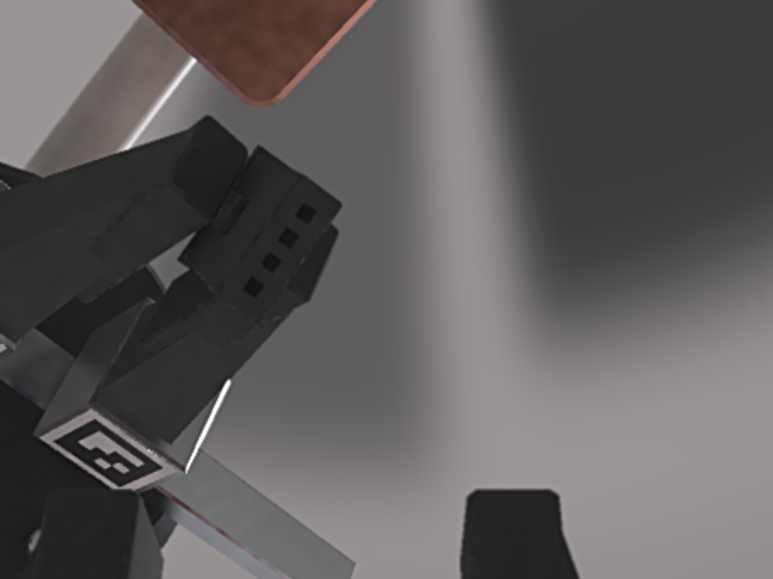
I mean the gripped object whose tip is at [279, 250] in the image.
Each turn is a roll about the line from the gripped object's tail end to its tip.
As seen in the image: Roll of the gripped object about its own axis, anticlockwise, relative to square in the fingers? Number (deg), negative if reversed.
5
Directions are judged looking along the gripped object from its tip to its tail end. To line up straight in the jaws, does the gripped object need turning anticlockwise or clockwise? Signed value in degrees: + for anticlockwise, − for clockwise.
-5
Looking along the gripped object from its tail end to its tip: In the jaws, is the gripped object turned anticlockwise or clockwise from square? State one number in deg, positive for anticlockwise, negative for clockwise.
-5
